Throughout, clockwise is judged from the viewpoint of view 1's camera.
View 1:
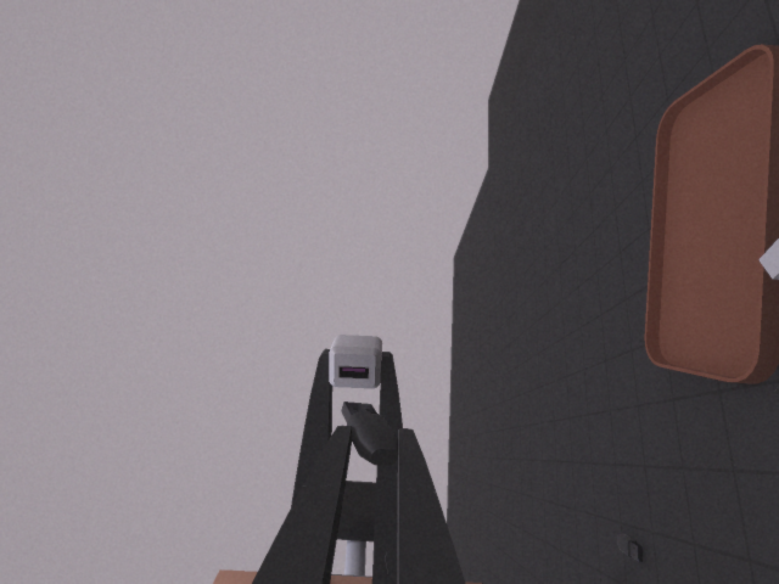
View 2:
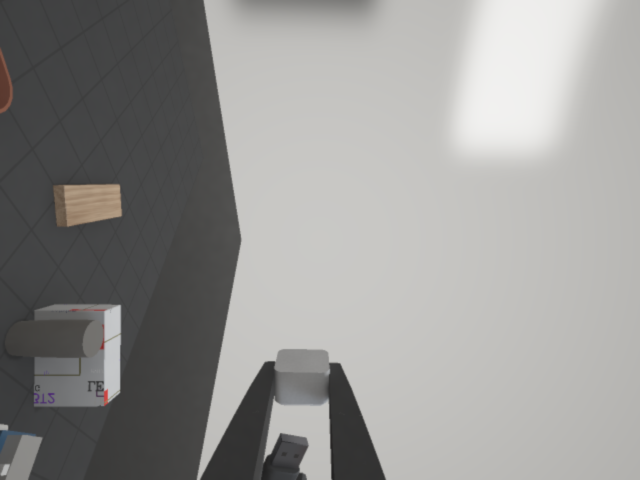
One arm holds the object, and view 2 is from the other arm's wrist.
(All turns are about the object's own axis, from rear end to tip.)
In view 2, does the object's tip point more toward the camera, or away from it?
toward

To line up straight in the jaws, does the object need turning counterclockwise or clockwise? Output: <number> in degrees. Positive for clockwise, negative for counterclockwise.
-14

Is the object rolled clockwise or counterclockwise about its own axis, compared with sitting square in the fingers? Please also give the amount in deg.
clockwise, 14°
